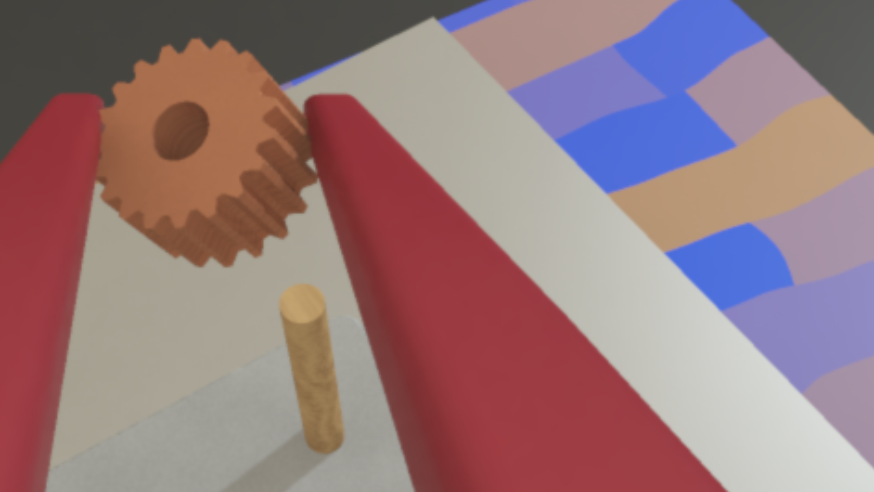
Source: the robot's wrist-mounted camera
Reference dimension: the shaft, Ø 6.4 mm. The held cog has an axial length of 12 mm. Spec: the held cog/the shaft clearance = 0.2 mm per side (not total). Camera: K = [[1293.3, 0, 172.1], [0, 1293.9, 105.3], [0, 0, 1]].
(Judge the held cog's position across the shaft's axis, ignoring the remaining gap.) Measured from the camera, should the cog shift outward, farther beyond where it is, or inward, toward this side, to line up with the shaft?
Outward
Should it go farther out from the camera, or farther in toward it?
Farther out from the camera, 8.0 mm.
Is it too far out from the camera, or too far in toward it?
Too far in toward the camera, 8.0 mm.
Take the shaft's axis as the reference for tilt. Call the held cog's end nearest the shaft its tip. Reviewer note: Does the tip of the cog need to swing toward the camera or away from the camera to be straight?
The tip needs to swing 10° toward the camera.
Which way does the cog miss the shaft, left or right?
left
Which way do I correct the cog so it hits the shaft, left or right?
right
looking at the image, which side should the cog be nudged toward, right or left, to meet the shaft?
right
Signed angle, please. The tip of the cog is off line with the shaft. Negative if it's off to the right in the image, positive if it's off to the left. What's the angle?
-19°
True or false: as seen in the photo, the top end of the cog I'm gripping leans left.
True
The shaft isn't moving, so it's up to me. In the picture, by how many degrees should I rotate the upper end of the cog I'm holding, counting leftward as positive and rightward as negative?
-19°
